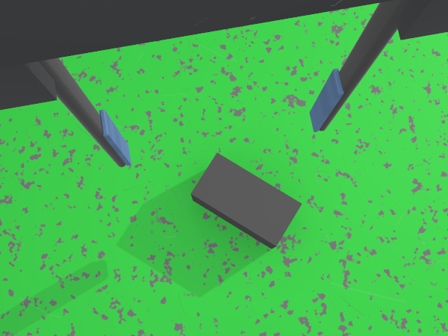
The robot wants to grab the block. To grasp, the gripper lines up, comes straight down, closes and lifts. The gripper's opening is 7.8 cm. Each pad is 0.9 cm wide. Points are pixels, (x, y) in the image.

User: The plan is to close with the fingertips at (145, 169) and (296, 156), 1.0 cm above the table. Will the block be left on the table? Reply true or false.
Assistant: true
